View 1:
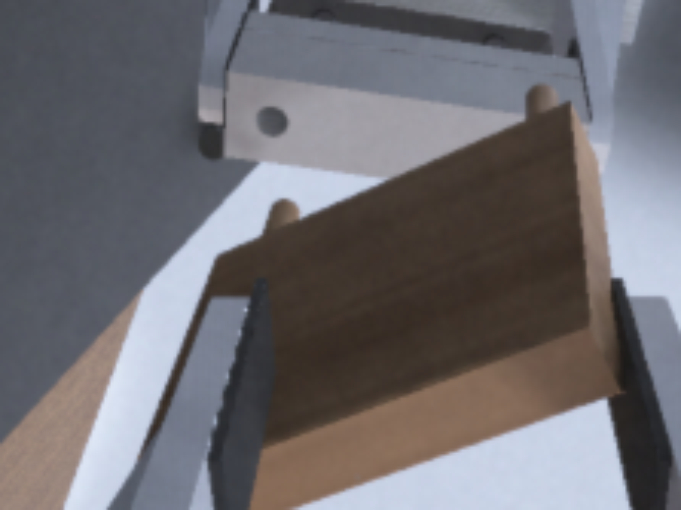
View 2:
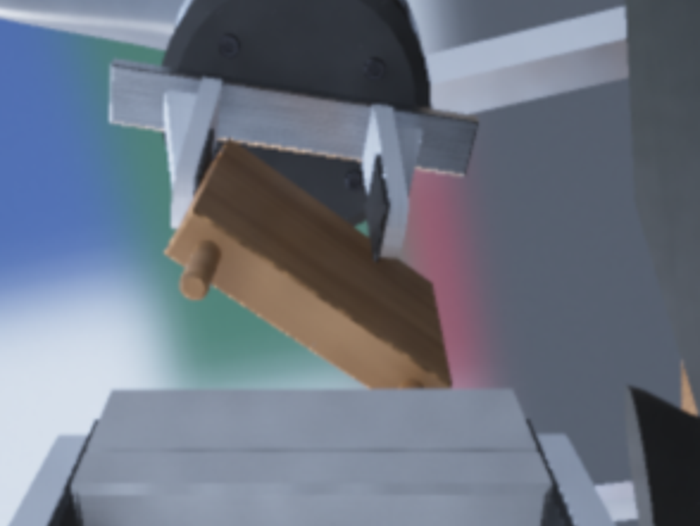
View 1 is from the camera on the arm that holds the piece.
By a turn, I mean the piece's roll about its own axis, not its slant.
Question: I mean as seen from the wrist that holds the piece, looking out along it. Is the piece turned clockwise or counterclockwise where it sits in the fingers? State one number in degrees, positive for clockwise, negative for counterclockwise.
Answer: -26.5
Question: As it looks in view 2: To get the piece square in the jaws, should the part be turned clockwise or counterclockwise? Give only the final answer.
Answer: counterclockwise
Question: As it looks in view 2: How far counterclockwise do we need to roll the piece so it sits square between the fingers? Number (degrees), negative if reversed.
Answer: 26.5
